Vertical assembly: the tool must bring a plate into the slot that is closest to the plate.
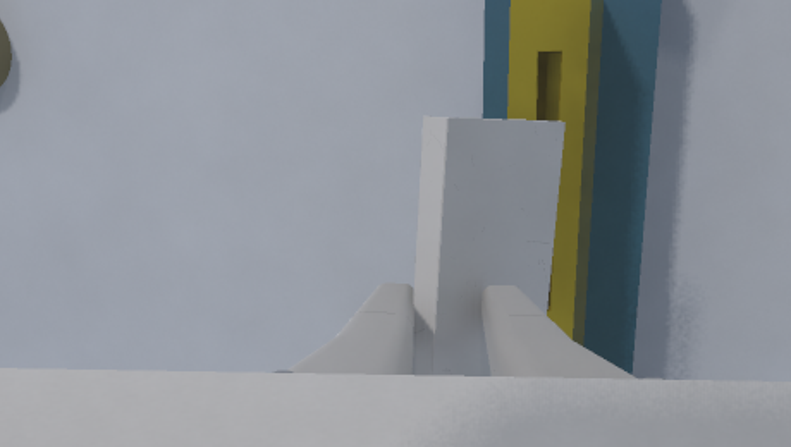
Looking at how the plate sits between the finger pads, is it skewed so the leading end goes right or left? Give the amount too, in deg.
33° right
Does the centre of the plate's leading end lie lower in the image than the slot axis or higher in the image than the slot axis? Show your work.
Leading end at (540,277), slot at (544,187)
Gap along the axis ≈ 34.6 mm
Pushed straight in, it lands at (560,239)
Its miss has a component of 51.1 px down in the image
Scale that way ≈ 4.26 px/mm
Offset = 51.1 / 4.26 = 12.0 mm
=> Lower
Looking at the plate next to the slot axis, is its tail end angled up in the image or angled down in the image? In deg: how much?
4° up
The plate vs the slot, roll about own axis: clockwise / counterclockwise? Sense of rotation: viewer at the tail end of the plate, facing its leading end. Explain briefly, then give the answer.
Across its leading end, its midline runs from (527,419) to (555,121)
Matched to the slot, that would run from (531,420) to (550,121)
So it's rolled about 2° clockwise
=> Clockwise
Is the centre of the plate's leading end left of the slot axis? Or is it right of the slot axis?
Right
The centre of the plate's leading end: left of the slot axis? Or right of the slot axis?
Right
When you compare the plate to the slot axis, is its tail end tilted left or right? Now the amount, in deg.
18° left
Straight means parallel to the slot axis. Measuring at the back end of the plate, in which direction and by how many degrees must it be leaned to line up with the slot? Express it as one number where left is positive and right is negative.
-18°
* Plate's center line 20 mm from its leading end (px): (490,294)
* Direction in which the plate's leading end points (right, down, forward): [0.55, -0.17, 0.82]
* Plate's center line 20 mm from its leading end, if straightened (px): (524,307)
